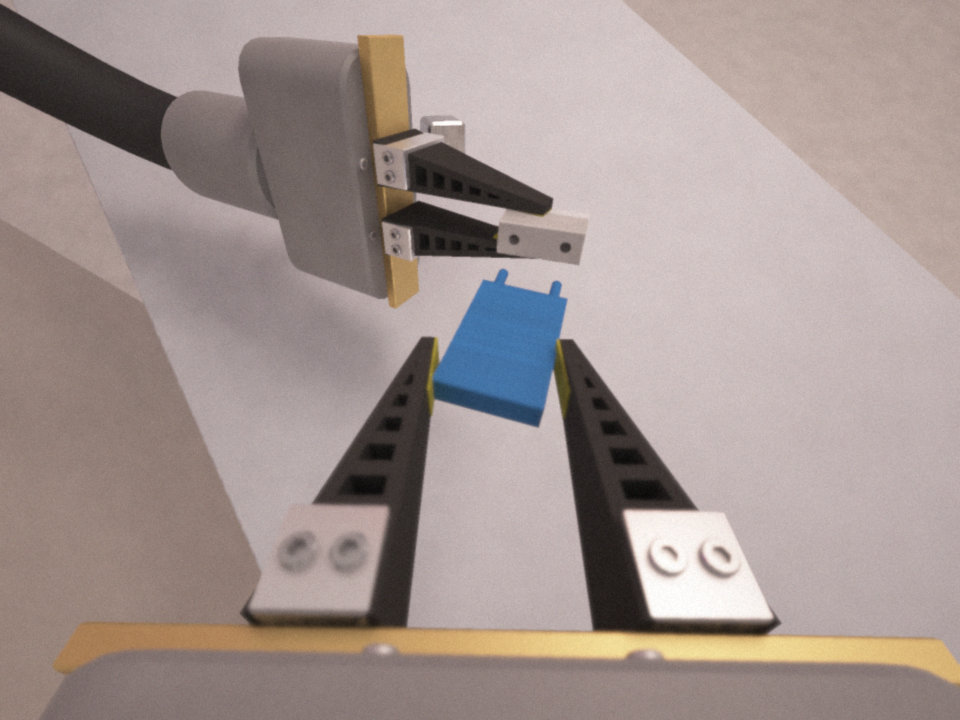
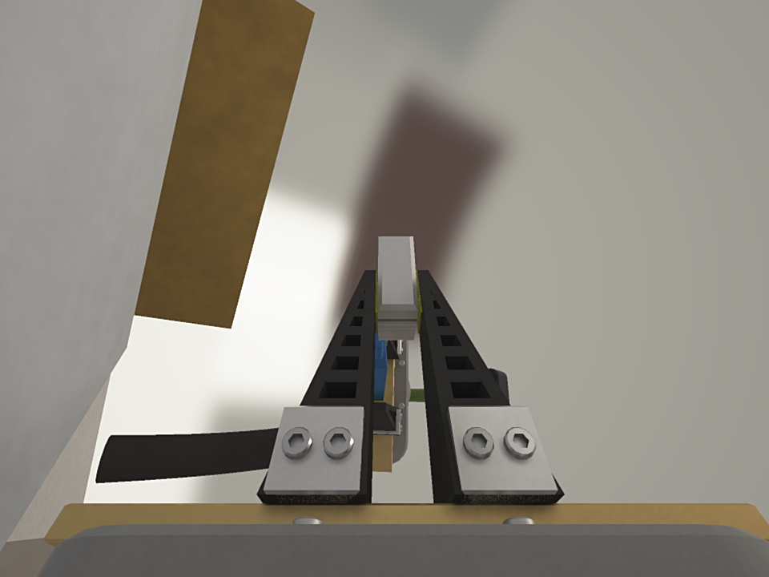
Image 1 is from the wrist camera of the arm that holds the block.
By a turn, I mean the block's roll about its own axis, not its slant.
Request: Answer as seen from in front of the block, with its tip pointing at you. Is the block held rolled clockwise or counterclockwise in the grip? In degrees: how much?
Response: Counterclockwise, 5°
